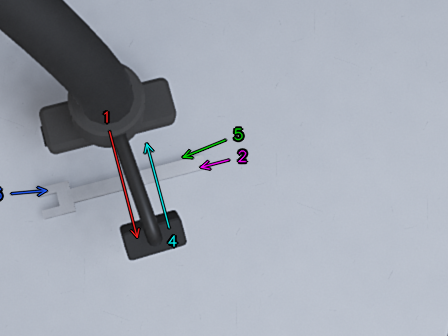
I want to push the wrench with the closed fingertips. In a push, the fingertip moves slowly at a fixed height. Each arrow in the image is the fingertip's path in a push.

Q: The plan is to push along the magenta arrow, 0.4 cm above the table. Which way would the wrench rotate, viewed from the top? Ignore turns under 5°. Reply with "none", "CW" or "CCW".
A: none
